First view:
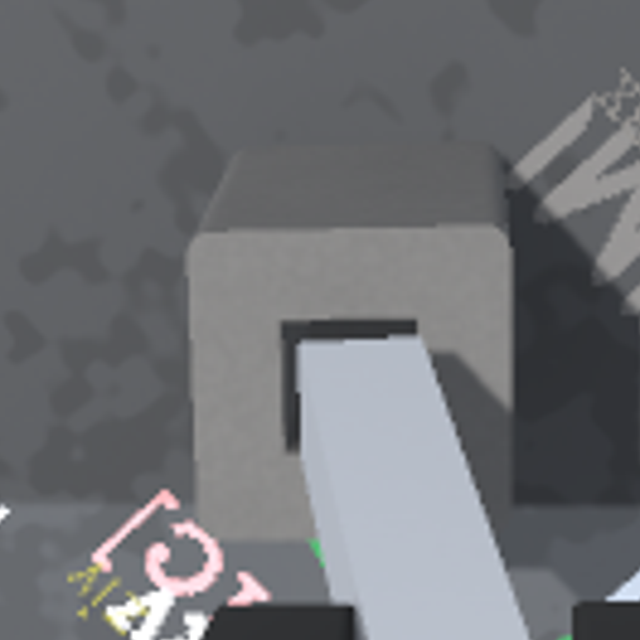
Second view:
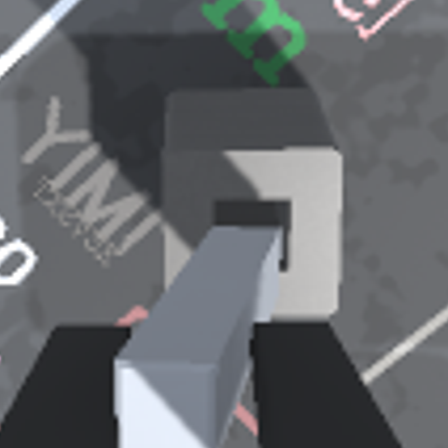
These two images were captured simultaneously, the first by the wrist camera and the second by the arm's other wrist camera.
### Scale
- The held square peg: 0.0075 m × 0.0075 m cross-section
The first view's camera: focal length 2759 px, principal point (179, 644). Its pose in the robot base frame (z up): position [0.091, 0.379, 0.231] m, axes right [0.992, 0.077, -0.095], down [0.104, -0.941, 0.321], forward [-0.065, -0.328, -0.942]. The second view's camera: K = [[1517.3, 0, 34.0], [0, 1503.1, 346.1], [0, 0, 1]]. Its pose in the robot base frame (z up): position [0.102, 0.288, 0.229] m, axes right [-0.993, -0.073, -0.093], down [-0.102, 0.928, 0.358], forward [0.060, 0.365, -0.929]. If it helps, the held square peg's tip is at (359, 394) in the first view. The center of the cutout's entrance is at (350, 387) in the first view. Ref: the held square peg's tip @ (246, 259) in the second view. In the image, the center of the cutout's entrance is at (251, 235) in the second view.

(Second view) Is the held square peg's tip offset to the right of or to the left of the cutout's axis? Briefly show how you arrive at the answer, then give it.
Tip at (246, 259), cutout at (251, 235)
Gap along the axis ≈ 6.1 mm
Pushed straight in, it lands at (244, 243)
Its miss has a component of 8.0 px to the left
Scale that way ≈ 8.77 px/mm
Offset = 8.0 / 8.77 = 0.9 mm
Answer: Left
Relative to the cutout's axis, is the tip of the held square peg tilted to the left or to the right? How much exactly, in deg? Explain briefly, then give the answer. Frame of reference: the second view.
Tip at (246, 259)
50 mm back along its center line: (187, 368)
If it were straight, that would be at (269, 445)
The difference has a component of 70.2 px to the left
At about 12.46 px/mm, that's 70.2 / 12.46 = 5.6 mm
Its rear end leans asin(5.6 / 50) = 6° that way, so its tip points to the right
Answer: Right, 6°
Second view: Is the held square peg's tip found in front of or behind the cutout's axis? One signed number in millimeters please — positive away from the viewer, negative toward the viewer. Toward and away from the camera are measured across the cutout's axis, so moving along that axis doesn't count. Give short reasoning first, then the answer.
The second view: tip at (246, 259), cutout at (251, 235)
The first view: tip at (359, 394), cutout at (350, 387)
Let g be the gap along the axis, d the offset away from the second view's camera, and s the offset to the right in the second view
s ≈ -0.9 mm
In the second view it looks 2.6 mm out along the axis: 0.29 g + 0.96 d + 0.01 s = 2.6
In the first view it looks 0.4 mm out along the axis: 0.23 g - 0.93 d + 0.29 s = 0.4
Solving: g = 6.2 mm, d = 0.8 mm
Answer: 0.8
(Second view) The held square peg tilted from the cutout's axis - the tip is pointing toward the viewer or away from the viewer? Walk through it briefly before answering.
Tip at (246, 259)
50 mm back along its center line: (187, 368)
If it were straight, that would be at (269, 445)
The difference has a component of 81.3 px toward the viewer
At about 11.29 px/mm, that's 81.3 / 11.29 = 7.2 mm
Its rear end leans asin(7.2 / 50) = 8° that way, so its tip points away from the viewer
Answer: Away
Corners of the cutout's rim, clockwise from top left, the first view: (281, 322), (417, 319), (418, 451), (285, 453)
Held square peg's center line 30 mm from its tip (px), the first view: (418, 601)
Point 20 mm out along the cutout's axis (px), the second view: (259, 291)
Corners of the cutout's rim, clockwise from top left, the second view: (214, 200), (289, 199), (288, 269), (214, 270)
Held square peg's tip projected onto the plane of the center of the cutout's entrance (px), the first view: (362, 372)
